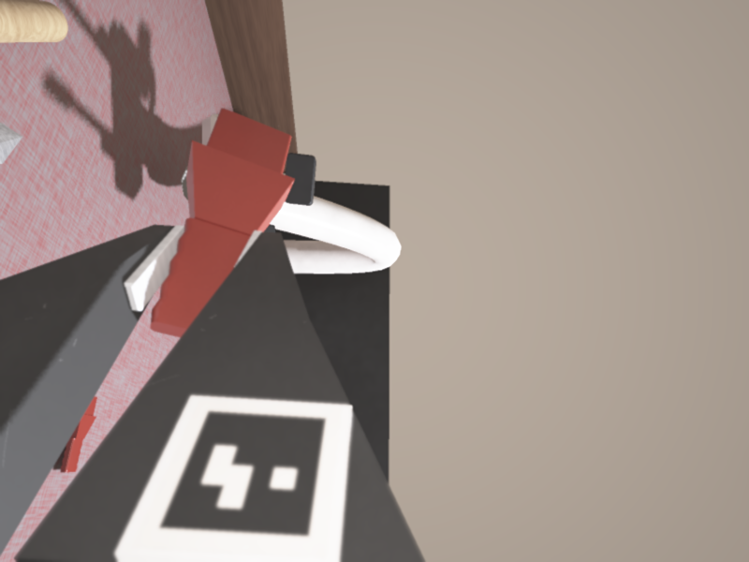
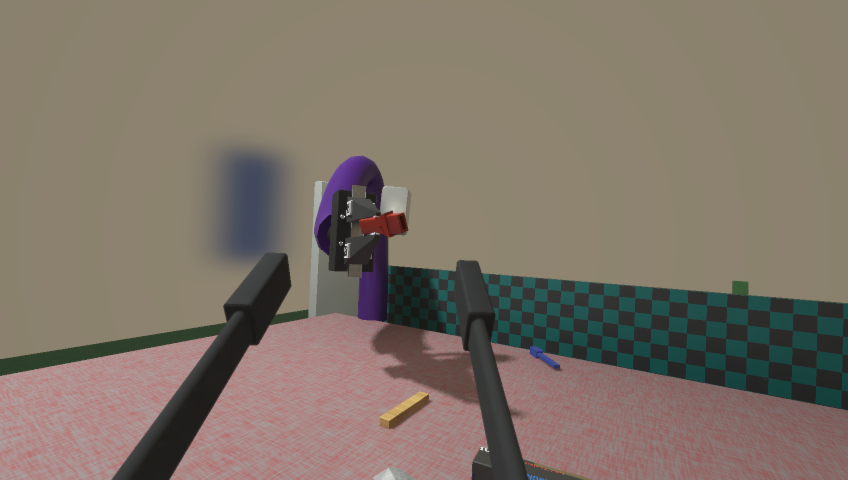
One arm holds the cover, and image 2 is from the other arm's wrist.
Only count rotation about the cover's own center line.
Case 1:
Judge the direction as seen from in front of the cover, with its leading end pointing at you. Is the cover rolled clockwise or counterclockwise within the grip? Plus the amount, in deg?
23 degrees counterclockwise
